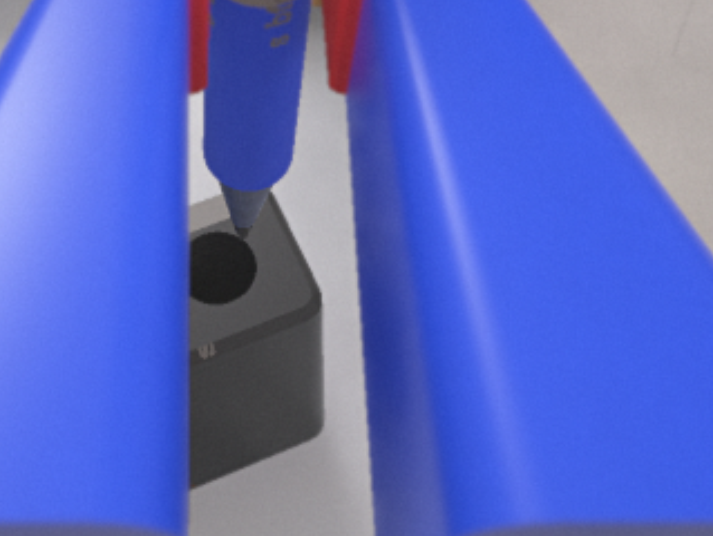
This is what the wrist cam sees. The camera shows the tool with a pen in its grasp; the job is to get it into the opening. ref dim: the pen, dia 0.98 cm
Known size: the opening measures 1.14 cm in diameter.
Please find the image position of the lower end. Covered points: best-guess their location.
(242, 236)
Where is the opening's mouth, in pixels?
(216, 267)
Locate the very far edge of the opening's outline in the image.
(212, 231)
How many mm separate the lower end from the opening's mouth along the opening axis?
27.4 mm
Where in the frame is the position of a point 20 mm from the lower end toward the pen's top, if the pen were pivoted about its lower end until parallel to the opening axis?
(232, 141)
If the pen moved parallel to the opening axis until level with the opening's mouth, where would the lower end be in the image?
(252, 343)
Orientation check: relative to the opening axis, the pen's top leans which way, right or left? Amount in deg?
4 degrees right
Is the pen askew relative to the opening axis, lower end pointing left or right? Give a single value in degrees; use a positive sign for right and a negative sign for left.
-4
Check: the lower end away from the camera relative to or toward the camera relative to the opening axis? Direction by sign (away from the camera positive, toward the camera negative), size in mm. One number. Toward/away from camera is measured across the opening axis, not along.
-11.8
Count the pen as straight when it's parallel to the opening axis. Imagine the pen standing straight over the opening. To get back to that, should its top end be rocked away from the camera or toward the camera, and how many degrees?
Away from the camera, 5 degrees.
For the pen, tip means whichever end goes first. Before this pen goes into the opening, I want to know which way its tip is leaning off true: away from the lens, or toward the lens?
Away from the lens
